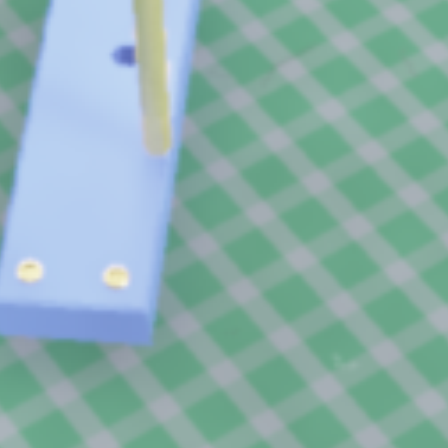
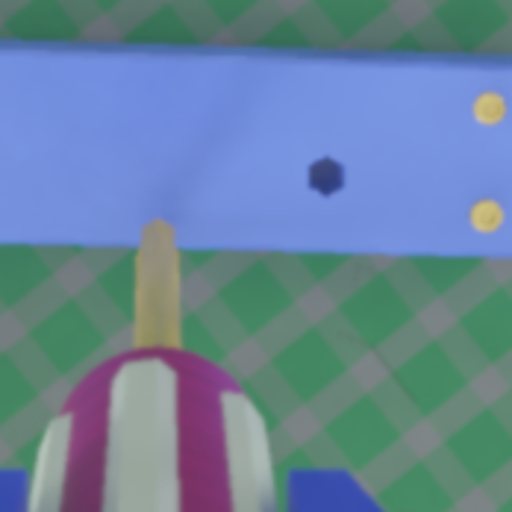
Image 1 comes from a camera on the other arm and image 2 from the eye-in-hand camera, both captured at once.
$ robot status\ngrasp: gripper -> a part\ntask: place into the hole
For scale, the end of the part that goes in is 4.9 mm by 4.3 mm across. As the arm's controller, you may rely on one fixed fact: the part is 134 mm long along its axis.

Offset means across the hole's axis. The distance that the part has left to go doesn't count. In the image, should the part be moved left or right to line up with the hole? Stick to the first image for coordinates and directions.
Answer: Left
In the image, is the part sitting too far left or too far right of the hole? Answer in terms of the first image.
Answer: Right
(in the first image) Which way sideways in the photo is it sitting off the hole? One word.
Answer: right
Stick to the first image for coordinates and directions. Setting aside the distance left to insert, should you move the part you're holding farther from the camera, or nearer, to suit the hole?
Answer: Farther
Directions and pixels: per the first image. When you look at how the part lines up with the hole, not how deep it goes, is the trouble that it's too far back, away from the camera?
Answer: No
